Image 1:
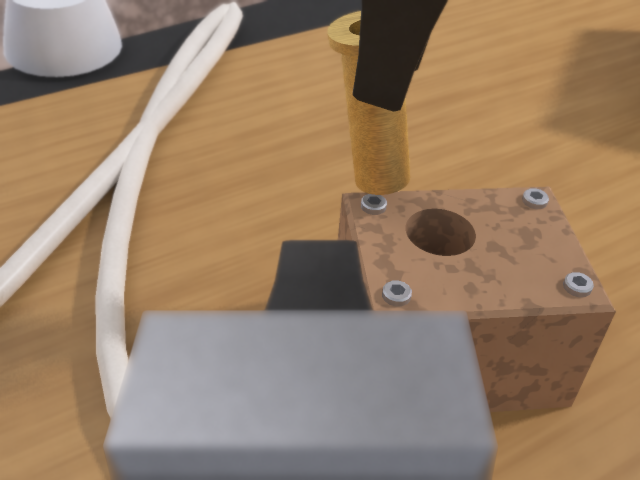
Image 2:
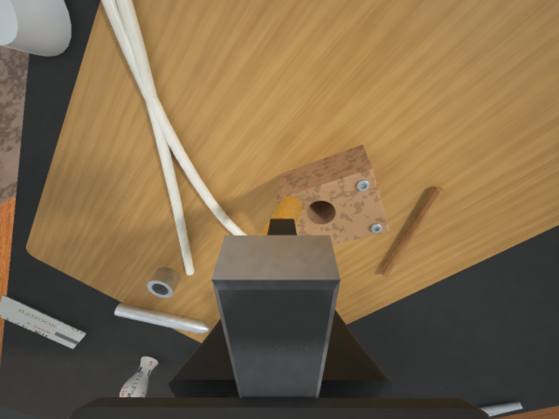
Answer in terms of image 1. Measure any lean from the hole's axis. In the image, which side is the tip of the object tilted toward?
Right

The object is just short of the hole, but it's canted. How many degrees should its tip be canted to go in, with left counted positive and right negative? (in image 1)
+11°

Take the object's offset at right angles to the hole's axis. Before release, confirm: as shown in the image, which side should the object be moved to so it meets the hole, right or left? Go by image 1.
Right

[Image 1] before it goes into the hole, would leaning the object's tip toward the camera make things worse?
yes

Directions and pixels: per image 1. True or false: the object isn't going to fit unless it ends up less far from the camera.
True

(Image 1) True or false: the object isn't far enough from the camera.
False
